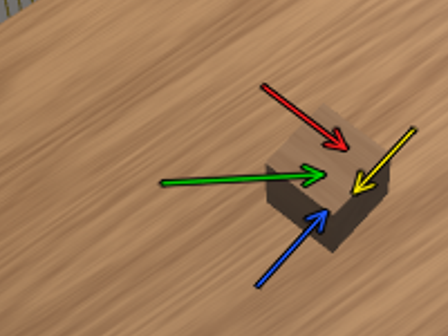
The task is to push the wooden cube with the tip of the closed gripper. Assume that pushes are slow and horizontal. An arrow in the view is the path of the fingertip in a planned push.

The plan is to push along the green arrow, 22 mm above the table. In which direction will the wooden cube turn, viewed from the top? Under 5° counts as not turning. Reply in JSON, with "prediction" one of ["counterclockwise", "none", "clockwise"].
{"prediction": "none"}
